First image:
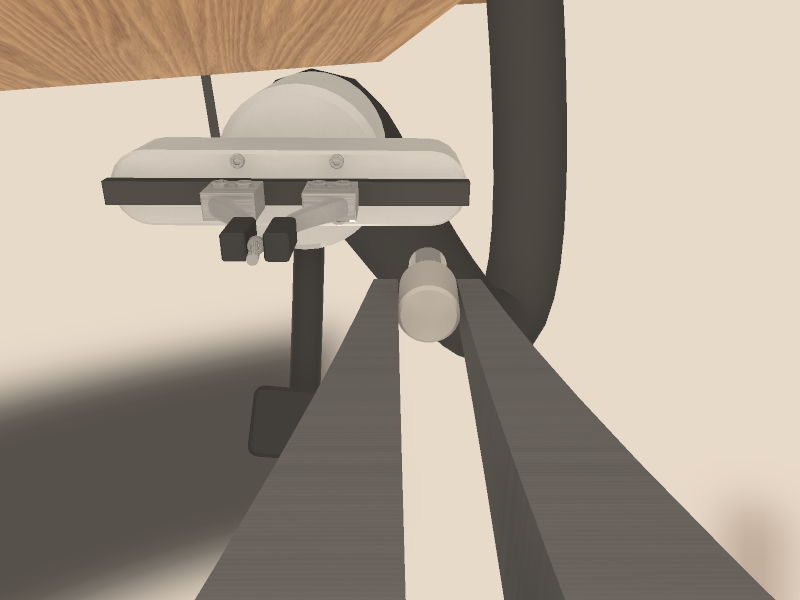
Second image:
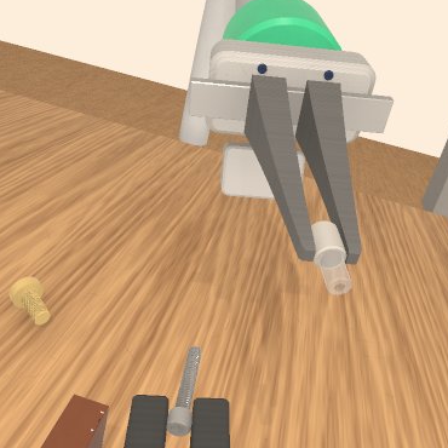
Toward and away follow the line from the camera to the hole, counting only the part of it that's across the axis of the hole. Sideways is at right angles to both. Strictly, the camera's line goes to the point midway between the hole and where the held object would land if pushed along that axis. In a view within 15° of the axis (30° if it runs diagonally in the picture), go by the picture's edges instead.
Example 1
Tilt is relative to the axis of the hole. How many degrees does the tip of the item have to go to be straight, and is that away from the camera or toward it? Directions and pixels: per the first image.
9°, away from the camera
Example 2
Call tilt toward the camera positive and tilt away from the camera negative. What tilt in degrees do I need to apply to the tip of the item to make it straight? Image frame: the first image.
-9°
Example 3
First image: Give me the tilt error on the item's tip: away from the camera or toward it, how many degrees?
Toward the camera, 9°
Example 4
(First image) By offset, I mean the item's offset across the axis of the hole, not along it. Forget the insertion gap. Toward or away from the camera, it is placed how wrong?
Too far away from the camera
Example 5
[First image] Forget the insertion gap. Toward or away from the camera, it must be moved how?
Toward the camera
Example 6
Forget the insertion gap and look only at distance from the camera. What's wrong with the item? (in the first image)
Too far from the camera.
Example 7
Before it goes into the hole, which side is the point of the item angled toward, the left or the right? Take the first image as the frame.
It's angled toward the right.
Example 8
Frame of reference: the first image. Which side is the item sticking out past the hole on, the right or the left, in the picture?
left
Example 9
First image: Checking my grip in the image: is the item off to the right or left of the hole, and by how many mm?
Left, 36 mm
